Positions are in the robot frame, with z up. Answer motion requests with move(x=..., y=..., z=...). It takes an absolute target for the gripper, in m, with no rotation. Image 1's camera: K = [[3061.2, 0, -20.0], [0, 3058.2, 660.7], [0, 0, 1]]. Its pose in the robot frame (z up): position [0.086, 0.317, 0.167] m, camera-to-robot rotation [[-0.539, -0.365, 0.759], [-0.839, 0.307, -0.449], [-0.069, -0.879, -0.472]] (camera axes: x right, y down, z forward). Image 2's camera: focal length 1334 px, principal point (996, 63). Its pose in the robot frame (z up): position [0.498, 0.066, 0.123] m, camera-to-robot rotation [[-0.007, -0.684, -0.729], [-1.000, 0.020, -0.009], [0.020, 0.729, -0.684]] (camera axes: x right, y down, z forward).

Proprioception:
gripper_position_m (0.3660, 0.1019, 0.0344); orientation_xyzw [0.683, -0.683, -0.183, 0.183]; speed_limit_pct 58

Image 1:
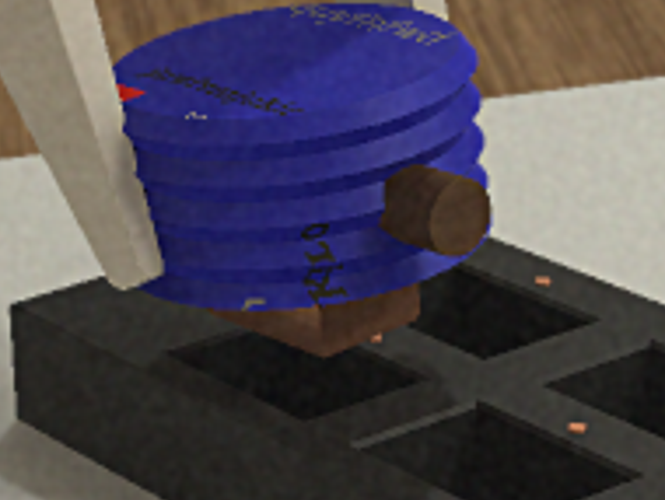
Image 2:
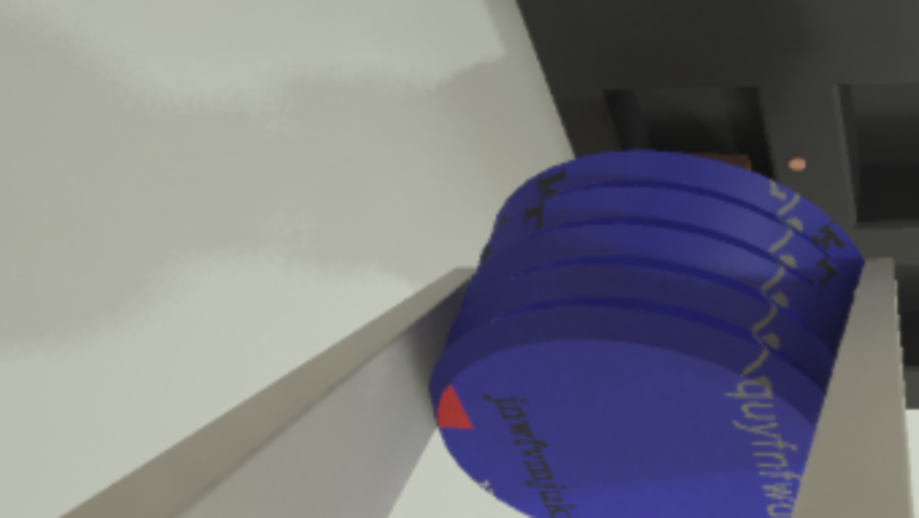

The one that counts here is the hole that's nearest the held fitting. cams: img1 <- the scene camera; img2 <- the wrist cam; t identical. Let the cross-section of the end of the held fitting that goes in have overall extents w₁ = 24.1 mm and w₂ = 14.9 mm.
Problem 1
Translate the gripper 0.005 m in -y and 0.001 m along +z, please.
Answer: move(x=0.3660, y=0.0969, z=0.0354)
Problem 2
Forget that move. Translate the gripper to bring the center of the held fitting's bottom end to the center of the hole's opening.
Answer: move(x=0.3678, y=0.1033, z=0.0278)
